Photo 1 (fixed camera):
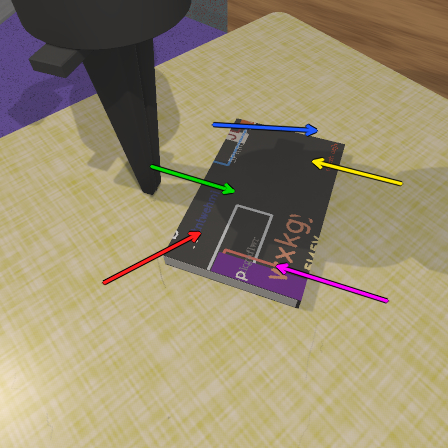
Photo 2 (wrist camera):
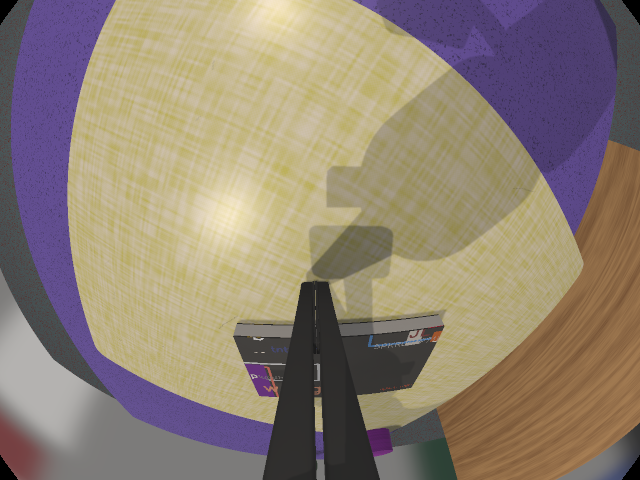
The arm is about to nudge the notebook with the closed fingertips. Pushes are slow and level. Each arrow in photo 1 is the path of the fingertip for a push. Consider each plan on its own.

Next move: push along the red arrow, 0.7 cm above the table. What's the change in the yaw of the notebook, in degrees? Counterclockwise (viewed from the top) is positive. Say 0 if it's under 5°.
10

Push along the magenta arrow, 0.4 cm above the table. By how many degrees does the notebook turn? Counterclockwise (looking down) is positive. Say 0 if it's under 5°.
-12

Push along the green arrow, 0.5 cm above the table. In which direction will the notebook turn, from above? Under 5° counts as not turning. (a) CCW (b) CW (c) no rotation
c
